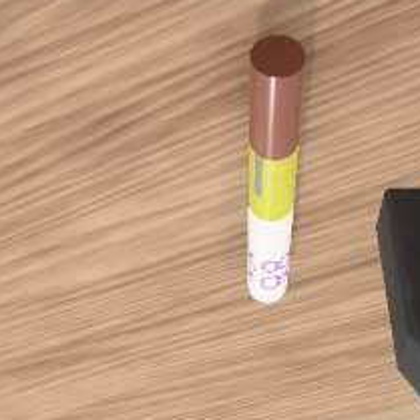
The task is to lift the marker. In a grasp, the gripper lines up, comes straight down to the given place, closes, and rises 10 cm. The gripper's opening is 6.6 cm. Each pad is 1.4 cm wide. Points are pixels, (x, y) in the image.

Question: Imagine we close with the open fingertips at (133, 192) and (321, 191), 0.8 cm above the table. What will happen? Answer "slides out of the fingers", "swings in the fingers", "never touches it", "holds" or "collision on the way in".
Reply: holds
